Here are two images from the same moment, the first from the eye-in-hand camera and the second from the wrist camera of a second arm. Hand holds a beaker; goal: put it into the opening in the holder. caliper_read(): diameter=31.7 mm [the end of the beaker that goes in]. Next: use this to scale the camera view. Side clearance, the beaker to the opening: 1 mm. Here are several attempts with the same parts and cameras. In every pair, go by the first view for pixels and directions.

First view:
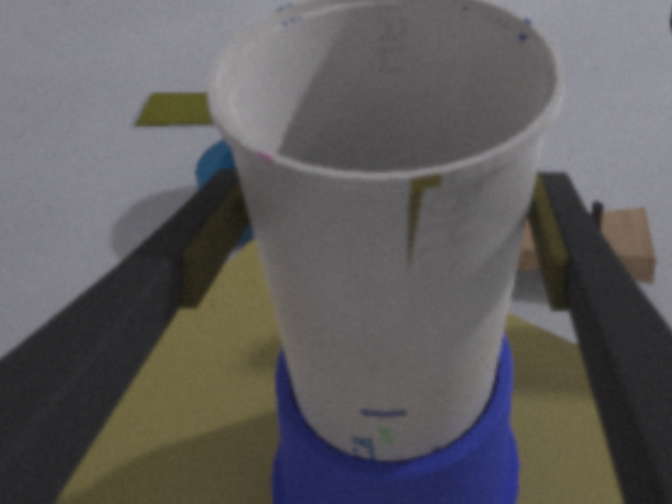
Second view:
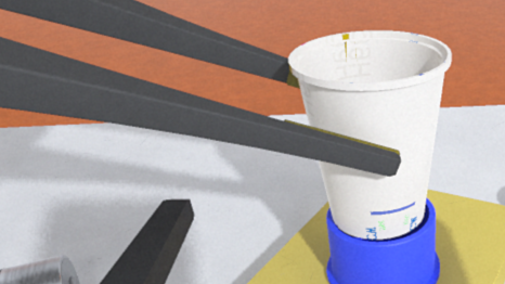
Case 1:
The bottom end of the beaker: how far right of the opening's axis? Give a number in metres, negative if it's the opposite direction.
0.000
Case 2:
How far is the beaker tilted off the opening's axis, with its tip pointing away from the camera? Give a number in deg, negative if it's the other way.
0.1
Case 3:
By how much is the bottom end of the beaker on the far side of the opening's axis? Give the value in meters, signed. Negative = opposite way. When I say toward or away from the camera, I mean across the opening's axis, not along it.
-0.001
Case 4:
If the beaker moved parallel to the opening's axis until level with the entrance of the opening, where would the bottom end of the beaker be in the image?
(395, 366)

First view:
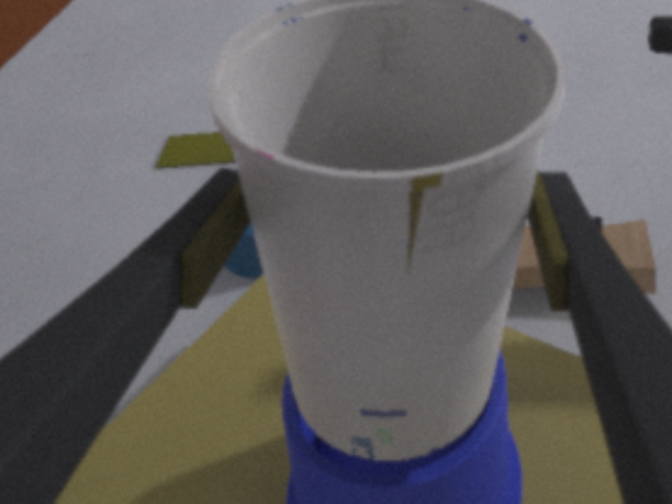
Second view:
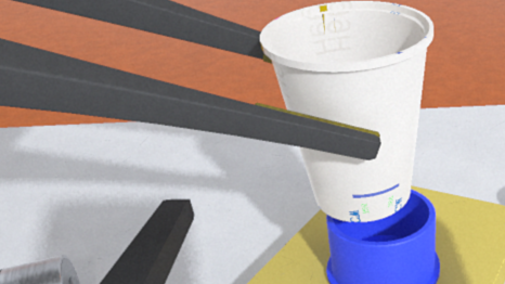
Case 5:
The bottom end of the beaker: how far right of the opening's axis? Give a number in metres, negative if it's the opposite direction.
0.000
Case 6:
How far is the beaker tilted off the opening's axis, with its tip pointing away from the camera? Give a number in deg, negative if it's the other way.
2.1
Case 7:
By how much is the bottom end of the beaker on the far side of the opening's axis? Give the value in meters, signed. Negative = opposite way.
-0.006
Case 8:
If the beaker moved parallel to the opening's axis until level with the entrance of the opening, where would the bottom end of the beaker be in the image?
(398, 409)

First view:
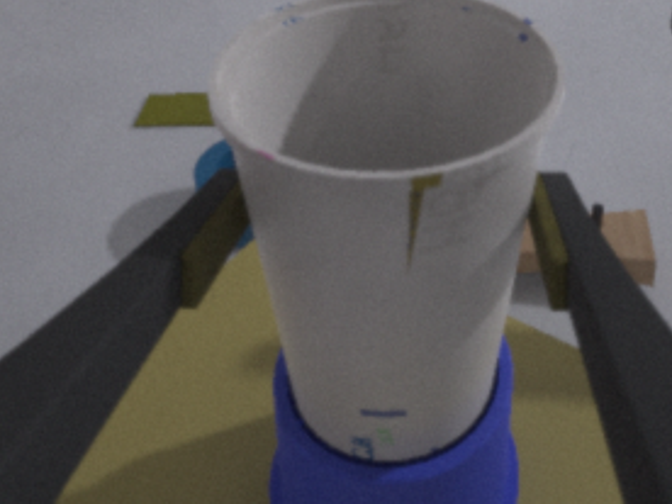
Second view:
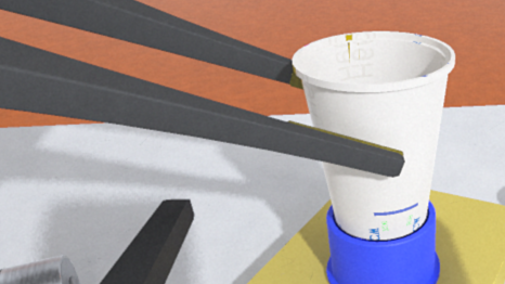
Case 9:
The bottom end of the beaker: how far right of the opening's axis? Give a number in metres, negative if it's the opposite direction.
0.000
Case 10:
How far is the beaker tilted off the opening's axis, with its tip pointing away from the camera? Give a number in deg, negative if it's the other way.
0.0
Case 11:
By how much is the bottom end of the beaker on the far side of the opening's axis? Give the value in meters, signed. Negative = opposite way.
0.000
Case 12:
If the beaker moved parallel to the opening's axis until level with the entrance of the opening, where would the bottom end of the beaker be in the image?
(394, 365)
